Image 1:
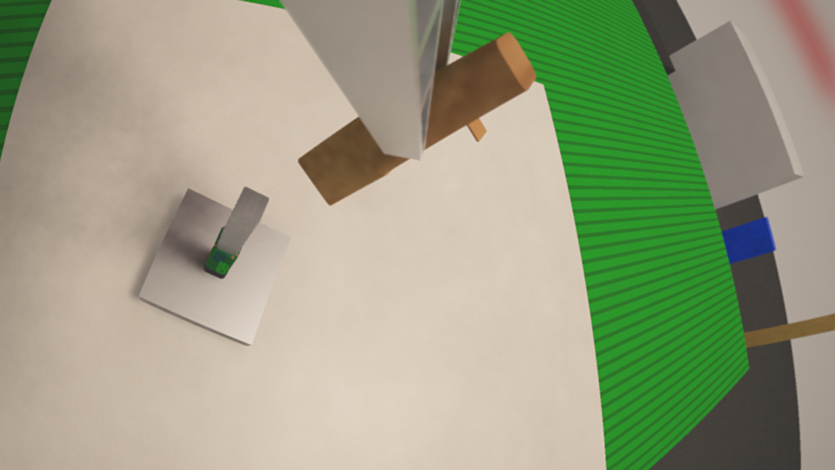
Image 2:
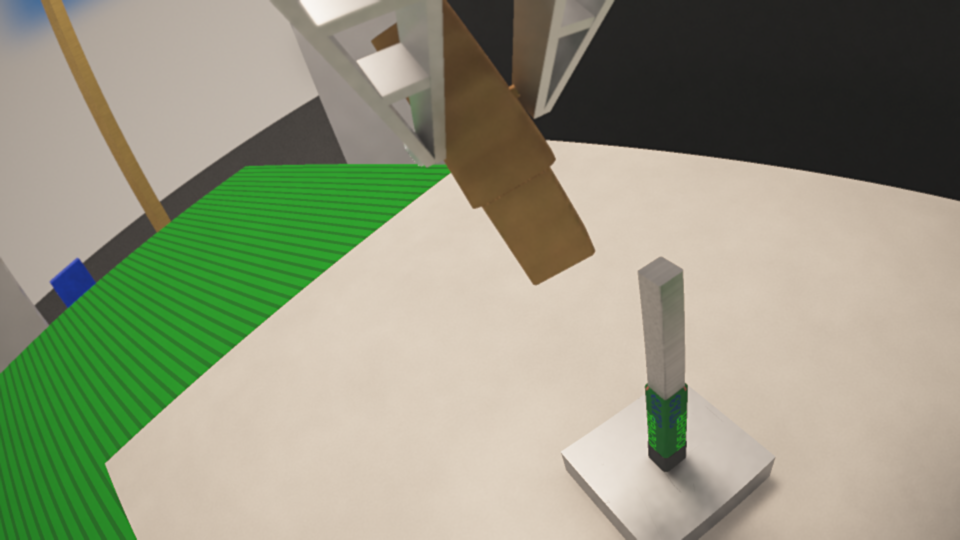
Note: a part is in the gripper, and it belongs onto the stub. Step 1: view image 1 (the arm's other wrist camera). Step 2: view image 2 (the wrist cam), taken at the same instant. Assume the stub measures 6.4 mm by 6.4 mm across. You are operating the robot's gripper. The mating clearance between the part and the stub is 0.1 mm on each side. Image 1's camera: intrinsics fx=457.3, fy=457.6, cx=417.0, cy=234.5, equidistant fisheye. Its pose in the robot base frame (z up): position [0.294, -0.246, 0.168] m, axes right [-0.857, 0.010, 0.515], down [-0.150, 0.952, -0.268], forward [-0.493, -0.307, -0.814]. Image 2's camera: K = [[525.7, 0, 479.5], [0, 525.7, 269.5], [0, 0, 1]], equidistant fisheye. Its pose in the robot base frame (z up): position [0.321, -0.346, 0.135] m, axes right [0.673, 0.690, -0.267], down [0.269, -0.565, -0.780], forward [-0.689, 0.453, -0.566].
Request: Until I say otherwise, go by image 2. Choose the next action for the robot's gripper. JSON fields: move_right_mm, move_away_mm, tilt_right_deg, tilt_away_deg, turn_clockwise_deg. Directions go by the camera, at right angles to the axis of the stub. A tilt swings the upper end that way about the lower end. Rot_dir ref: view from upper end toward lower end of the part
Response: {"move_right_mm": 17.7, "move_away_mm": -2.8, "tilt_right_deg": 18, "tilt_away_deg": -7, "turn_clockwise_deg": -25}

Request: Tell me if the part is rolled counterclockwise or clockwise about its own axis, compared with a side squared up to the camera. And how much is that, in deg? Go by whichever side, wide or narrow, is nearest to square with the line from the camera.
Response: 7° clockwise

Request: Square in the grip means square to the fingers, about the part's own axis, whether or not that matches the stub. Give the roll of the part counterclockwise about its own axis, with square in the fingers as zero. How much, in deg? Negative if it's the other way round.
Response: -27
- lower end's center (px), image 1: [327, 171]
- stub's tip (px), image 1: [251, 204]
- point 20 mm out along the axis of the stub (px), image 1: [273, 167]
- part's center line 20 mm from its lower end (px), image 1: [390, 132]
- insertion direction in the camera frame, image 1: [-0.52, 0.27, 0.81]
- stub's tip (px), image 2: [660, 270]
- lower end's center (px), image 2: [561, 255]
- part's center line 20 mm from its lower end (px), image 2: [504, 165]
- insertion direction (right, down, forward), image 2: [0.27, 0.78, 0.57]
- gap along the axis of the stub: 4.7 mm
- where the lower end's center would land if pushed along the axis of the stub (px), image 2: [565, 275]
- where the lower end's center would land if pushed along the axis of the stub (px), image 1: [320, 179]
